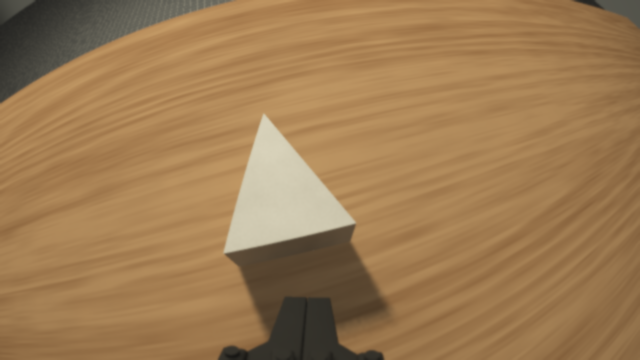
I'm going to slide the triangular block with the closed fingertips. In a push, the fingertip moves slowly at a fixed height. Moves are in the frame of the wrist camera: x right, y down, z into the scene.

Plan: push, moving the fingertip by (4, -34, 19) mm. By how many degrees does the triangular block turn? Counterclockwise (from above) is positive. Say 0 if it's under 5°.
12

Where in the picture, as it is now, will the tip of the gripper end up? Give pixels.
(317, 225)
